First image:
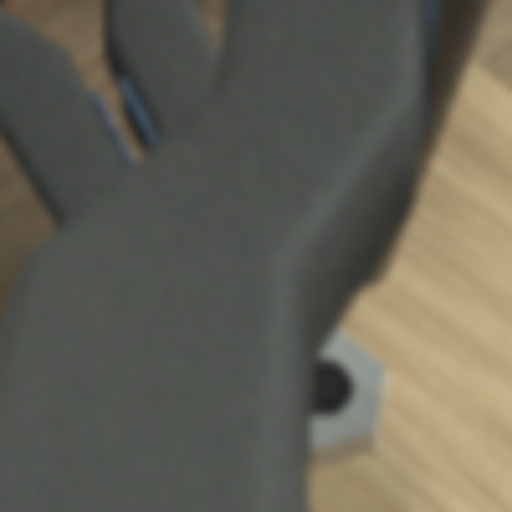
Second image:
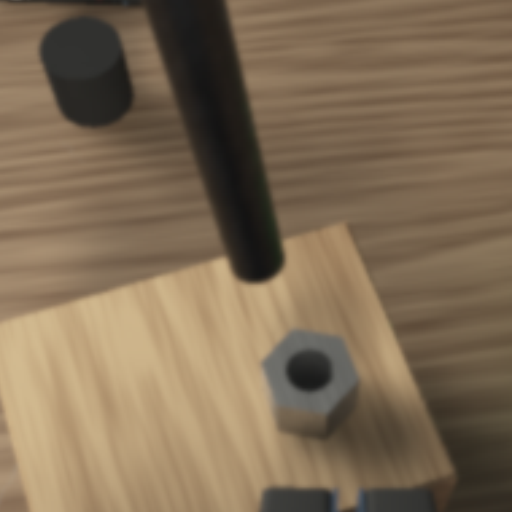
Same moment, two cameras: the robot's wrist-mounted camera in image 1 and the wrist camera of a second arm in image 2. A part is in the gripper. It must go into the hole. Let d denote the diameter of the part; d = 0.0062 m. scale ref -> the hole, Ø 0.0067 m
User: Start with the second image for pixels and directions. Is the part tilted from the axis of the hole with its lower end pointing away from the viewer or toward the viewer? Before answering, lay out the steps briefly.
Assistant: Lower end at (257, 260)
20 mm back along its center line: (218, 121)
If it were straight, that would be at (244, 130)
The difference has a component of 10.7 px away from the viewer
At about 9.18 px/mm, that's 10.7 / 9.18 = 1.2 mm
Its top leans asin(1.2 / 20) = 3° that way, so its lower end points toward the viewer
So: toward

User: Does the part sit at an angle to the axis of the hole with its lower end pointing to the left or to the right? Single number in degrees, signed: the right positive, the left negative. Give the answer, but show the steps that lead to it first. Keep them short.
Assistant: Lower end at (257, 260)
20 mm back along its center line: (218, 121)
If it were straight, that would be at (244, 130)
The difference has a component of 25.4 px to the left
At about 11.52 px/mm, that's 25.4 / 11.52 = 2.2 mm
Its top leans asin(2.2 / 20) = 6° that way, so its lower end points to the right
So: 6

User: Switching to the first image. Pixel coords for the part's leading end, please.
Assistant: (359, 259)

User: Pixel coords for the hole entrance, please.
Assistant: (322, 387)

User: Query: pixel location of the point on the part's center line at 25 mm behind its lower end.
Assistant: (395, 152)

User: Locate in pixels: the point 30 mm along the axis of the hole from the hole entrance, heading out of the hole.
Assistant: (313, 297)

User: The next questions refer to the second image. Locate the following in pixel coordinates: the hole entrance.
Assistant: (309, 370)

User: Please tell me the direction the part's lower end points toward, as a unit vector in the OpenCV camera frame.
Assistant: [0.11, 0.40, 0.91]

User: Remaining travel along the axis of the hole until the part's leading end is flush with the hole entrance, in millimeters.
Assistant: 29.0 mm

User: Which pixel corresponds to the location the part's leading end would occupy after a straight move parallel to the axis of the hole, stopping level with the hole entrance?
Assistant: (269, 380)

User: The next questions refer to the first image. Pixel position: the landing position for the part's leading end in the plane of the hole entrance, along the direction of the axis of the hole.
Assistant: (361, 351)
